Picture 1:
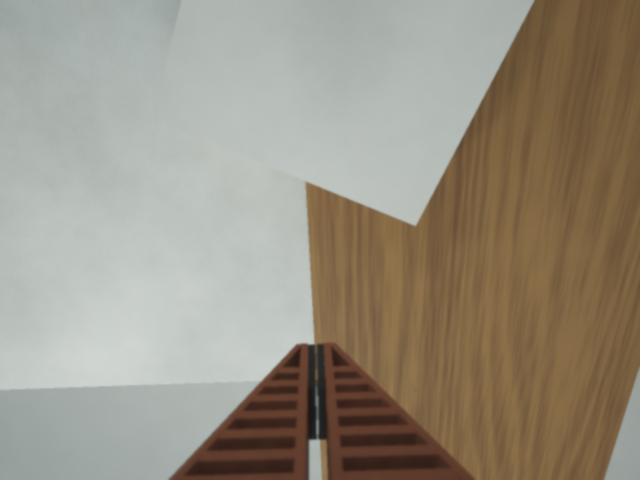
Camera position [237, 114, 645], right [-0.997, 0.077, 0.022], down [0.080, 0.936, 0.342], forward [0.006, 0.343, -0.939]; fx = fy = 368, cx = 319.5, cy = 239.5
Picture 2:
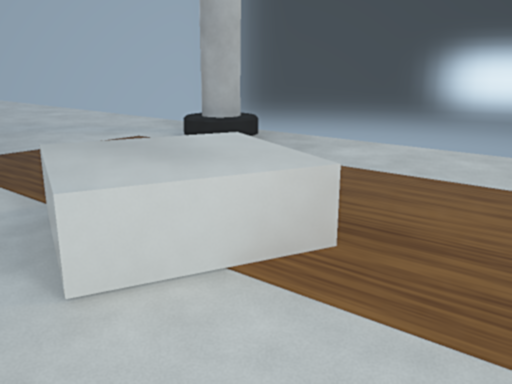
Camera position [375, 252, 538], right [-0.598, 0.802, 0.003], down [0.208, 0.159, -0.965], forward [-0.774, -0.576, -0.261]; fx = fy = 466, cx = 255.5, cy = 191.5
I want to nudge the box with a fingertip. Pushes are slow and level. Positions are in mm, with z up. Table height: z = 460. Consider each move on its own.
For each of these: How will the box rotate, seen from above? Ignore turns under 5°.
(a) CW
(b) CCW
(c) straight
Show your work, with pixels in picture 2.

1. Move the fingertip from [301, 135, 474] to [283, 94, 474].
Center of mass: [176, 191]
Path: [90, 283] to [66, 236]
Looking along the push, its line passes 54 mm left of the center of mass.
Pushing on the left turns it clockwise.
Answer: a

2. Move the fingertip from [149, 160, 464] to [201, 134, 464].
Center of mass: [176, 191]
Path: [369, 209] to [274, 224]
Looking along the push, its line passes 28 mm left of the center of mass.
Pushing on the left turns it clockwise.
Answer: a

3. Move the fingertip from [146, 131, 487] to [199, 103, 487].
Center of mass: [176, 191]
Path: [325, 159] to [227, 169]
The line of the push goes through the center of mass.
That leaves almost no lever to turn it.
Answer: c
